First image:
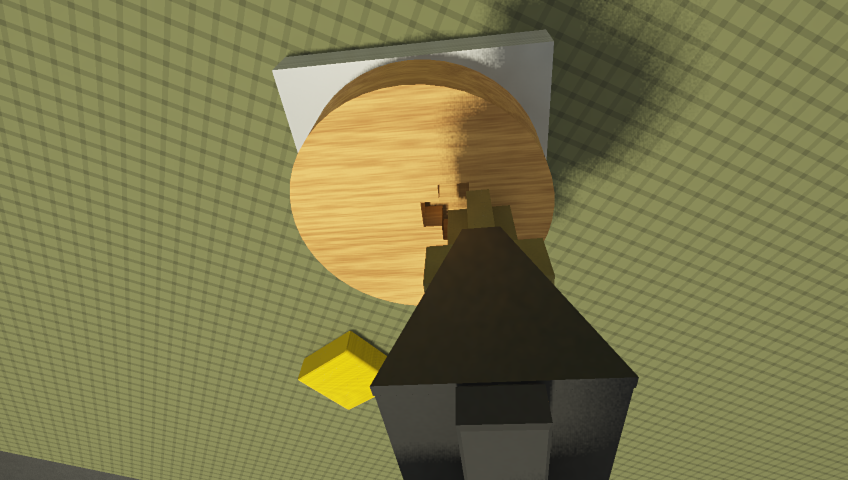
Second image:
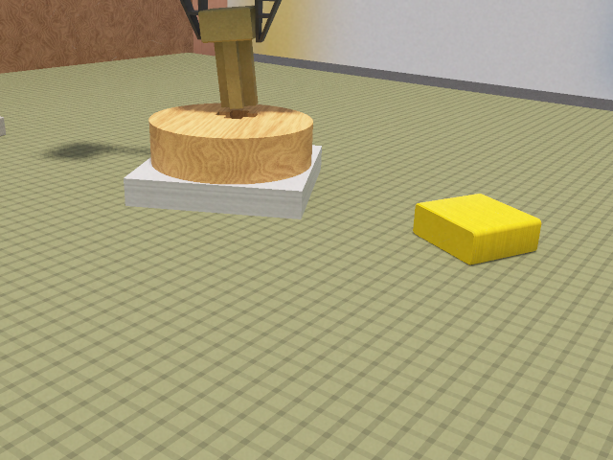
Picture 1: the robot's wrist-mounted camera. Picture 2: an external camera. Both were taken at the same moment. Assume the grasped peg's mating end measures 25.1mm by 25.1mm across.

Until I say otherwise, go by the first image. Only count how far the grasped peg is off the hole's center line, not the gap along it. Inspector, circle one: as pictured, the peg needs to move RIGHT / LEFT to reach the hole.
Left
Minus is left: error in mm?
9.9 mm
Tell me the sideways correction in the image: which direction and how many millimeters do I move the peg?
Left, 9.9 mm
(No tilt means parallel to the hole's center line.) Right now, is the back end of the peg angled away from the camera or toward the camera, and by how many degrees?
Toward the camera, 6 degrees
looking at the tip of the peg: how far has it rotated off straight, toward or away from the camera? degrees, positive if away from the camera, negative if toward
+6°
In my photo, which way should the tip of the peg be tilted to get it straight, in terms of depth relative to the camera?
Toward the camera
